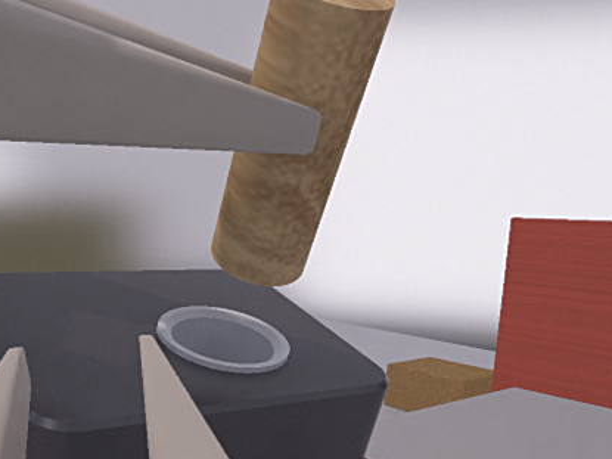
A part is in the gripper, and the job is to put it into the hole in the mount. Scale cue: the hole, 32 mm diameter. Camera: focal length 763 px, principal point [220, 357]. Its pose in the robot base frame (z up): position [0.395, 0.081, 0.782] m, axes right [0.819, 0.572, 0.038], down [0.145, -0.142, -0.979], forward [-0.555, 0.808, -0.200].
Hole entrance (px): [224, 334]
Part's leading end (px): [257, 256]
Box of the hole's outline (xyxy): [172, 311, 275, 360]
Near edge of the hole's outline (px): [218, 357]
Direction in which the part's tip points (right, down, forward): [-0.20, 0.73, 0.66]
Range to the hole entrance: 23.0 cm
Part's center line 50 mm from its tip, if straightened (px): [299, 78]
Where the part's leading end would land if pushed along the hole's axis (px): [239, 333]
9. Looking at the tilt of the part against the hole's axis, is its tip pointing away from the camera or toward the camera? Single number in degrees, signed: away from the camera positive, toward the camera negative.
15.0
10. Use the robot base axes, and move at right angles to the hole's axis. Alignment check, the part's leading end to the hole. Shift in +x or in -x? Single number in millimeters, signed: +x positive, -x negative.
-2.0
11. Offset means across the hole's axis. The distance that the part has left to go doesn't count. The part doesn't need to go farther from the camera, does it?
No, it doesn't.
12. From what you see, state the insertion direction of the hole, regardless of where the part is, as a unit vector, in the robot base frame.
[-0.28, 0.12, -0.95]
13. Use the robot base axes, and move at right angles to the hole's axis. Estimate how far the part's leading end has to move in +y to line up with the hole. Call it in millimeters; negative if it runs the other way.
-5.3
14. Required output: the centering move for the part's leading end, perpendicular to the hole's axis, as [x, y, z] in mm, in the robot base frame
[-2.0, -5.3, -0.1]
